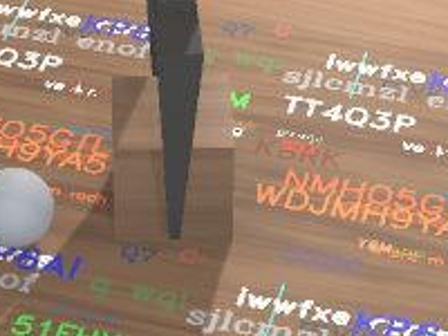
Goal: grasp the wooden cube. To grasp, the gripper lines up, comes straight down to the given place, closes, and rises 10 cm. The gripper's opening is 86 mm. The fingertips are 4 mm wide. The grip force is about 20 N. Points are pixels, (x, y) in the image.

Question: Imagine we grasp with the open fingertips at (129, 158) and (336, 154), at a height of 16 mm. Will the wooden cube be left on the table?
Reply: Yes
